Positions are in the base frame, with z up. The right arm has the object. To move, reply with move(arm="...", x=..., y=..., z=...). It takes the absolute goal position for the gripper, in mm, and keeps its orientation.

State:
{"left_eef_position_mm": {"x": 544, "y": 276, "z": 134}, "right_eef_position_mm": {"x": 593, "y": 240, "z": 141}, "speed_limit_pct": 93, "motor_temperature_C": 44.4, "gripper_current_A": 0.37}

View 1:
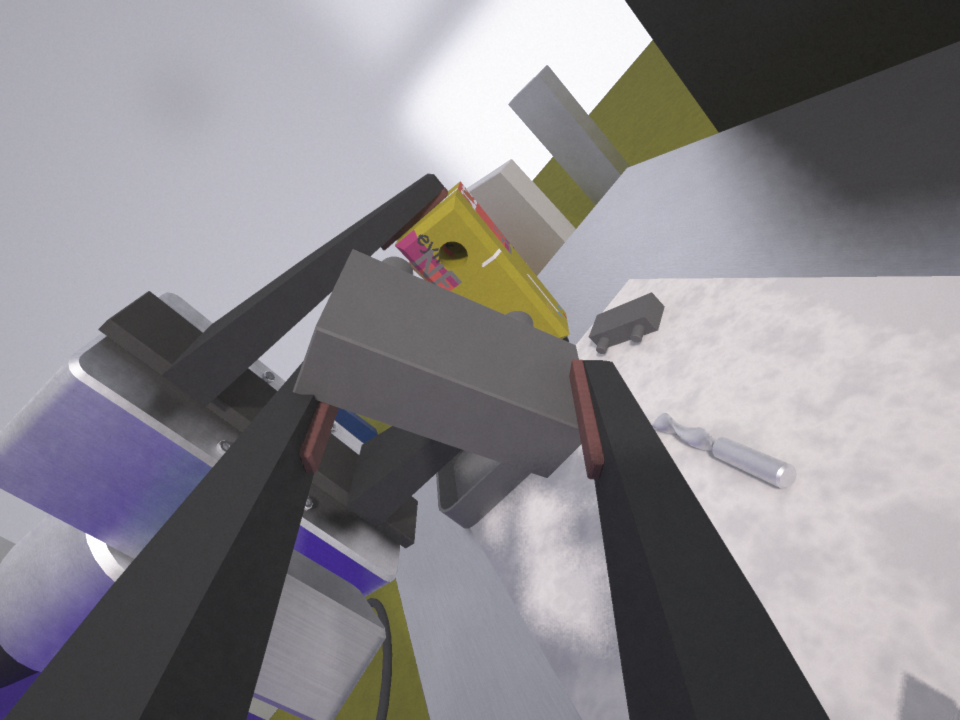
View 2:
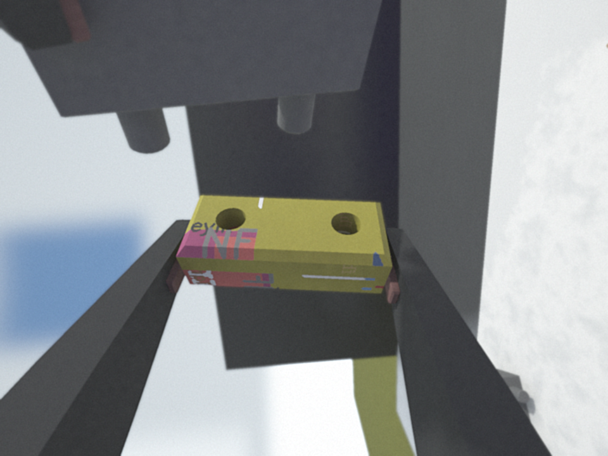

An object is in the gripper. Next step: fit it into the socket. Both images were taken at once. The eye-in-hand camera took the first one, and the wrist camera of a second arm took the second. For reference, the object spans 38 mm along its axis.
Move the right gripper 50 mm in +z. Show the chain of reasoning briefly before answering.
Now at {"x": 593, "y": 240, "z": 141}
Move by {"x": 0, "y": 0, "z": 50}
x: 593 + 0 = 593
y: 240 + 0 = 240
z: 141 + 50 = 191
Final answer: move(arm="right", x=593, y=240, z=191)
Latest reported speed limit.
93%
